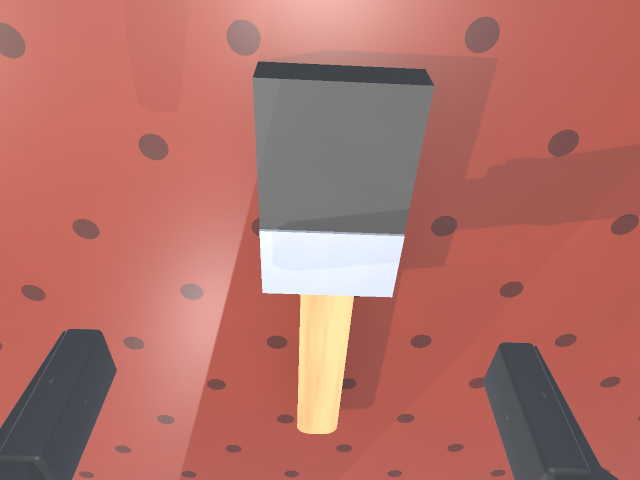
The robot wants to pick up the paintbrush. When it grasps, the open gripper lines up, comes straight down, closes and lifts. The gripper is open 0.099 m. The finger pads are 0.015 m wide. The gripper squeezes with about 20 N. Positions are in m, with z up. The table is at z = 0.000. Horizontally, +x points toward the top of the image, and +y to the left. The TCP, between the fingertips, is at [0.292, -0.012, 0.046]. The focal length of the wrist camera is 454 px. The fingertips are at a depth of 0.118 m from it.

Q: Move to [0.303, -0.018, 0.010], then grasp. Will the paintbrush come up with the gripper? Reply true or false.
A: true

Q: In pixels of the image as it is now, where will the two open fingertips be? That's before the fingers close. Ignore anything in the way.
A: [165, 232] and [485, 244]
